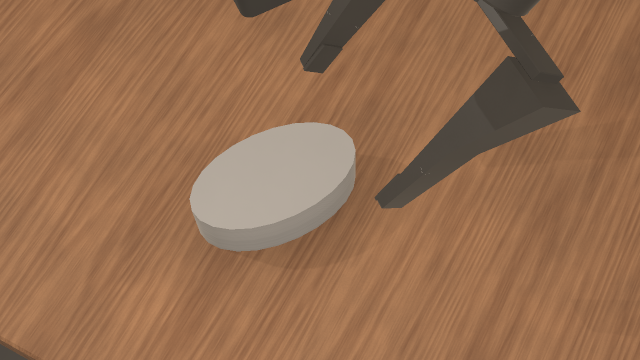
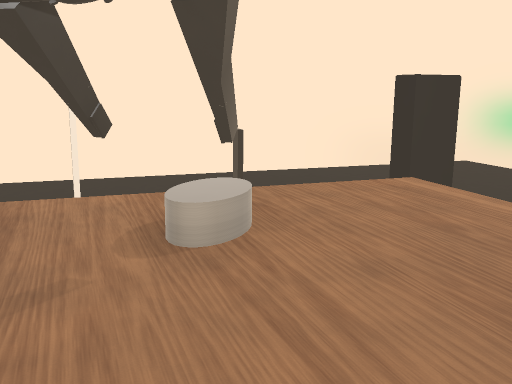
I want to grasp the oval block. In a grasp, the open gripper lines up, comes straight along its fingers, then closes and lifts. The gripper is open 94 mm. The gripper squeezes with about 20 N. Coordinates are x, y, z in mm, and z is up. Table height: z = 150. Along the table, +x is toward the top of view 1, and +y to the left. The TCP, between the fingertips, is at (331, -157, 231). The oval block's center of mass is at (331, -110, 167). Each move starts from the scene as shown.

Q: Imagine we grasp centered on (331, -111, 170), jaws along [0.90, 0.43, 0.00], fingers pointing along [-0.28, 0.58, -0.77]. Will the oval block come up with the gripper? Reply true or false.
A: true

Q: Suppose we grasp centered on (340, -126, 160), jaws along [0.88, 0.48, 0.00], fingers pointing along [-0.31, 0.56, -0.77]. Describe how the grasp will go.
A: It's held firmly, and lifts cleanly.

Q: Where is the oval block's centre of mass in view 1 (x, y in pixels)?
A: (275, 186)

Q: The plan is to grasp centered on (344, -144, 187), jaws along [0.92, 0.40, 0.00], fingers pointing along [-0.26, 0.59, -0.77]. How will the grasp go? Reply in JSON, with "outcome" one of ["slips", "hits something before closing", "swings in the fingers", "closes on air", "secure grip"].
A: {"outcome": "slips"}

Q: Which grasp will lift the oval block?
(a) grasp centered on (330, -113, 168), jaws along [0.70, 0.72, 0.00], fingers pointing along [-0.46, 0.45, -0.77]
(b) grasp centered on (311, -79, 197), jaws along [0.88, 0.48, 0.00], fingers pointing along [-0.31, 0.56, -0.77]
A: (a)

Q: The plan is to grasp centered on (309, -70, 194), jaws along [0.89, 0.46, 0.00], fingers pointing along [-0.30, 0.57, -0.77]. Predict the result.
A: The fingers miss it, and close on air.

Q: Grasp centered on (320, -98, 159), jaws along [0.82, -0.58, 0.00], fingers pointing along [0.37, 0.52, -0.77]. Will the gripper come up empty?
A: Yes

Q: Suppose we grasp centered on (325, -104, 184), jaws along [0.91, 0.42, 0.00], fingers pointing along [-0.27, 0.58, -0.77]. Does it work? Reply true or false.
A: true

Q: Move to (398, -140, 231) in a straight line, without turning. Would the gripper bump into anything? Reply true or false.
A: false

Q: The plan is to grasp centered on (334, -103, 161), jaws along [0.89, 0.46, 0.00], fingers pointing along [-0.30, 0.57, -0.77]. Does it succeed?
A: Yes

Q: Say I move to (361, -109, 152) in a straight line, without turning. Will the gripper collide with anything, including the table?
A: Yes

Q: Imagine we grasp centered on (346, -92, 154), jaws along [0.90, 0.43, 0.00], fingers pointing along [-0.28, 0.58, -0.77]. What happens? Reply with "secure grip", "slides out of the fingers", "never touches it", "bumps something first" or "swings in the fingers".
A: bumps something first

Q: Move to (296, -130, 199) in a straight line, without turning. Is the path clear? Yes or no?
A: Yes

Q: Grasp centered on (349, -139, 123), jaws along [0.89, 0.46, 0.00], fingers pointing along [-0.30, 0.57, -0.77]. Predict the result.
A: A finger hits the table on the way in.
